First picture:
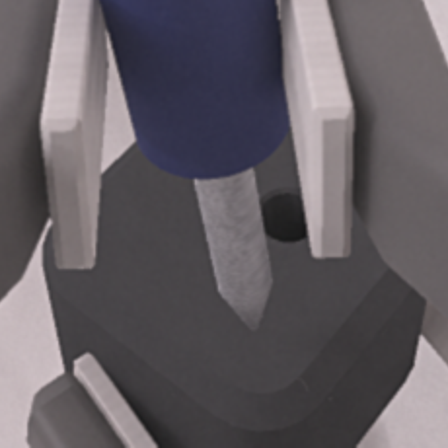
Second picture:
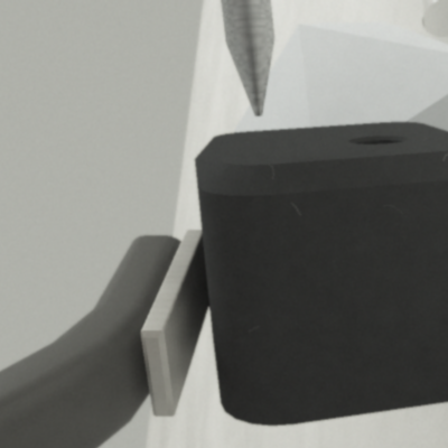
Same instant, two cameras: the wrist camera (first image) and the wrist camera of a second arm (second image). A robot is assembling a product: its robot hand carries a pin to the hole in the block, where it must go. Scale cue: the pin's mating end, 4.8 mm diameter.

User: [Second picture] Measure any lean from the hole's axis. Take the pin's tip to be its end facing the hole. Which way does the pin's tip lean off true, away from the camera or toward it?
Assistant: Toward

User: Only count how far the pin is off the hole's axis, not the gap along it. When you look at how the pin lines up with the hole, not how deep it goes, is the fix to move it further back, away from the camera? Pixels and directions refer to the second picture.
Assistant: Yes

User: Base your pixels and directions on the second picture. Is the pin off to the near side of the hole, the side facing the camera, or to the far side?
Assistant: near

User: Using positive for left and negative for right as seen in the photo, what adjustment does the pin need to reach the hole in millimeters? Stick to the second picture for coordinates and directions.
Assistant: -12.4 mm

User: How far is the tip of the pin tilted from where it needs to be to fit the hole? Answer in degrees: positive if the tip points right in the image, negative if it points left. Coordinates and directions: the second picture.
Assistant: +3°

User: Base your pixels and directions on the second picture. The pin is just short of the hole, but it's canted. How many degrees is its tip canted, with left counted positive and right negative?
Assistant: -3°
